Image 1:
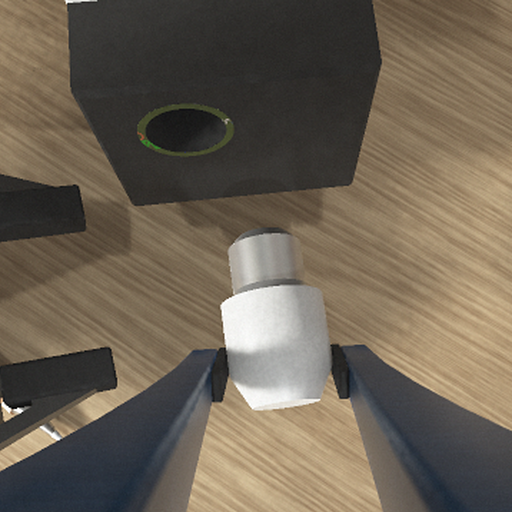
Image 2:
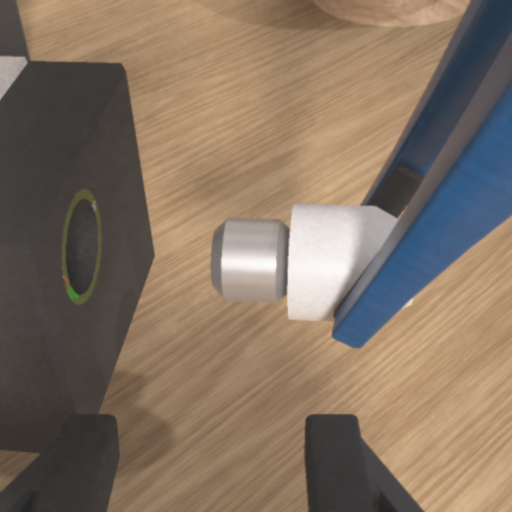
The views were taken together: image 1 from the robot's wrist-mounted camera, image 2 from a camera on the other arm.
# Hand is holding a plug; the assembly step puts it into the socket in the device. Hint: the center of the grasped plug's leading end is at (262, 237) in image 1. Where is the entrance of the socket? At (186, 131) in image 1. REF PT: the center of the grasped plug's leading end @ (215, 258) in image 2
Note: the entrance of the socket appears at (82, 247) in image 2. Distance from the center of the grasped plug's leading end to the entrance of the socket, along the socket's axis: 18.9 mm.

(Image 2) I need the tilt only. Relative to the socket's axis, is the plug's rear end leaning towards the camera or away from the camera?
Away
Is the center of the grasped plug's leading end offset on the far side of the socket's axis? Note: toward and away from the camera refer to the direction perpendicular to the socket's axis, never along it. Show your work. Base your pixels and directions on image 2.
Image 2: leading end at (215, 258), socket at (82, 247)
Image 1: leading end at (262, 237), socket at (186, 131)
Let g be the gap along the axis, d the offset away from image 2's camera, and s the offset downward in image 2
s ≈ 0.7 mm
In image 2 it looks 23.6 mm out along the axis: 0.94 g + 0.33 d = 23.6
In image 1 it looks 14.2 mm across the axis (right is positive): 0.83 d - 0.56 s = 14.2
Solving: g = 18.9 mm, d = 17.6 mm
Answer: Yes
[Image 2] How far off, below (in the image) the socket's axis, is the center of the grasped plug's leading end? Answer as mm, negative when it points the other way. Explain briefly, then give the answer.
Leading end at (215, 258), socket at (82, 247)
Gap along the axis ≈ 18.9 mm
Pushed straight in, it lands at (114, 252)
Its miss has a component of 4.2 px down in the image
Scale that way ≈ 5.72 px/mm
Offset = 4.2 / 5.72 = 0.7 mm
Answer: 0.7
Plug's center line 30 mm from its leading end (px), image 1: (282, 377)
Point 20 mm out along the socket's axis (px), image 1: (193, 226)
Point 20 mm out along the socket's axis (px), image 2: (202, 253)
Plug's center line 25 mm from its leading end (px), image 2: (353, 264)
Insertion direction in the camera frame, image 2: [-0.99, -0.05, 0.13]
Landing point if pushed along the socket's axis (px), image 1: (254, 155)
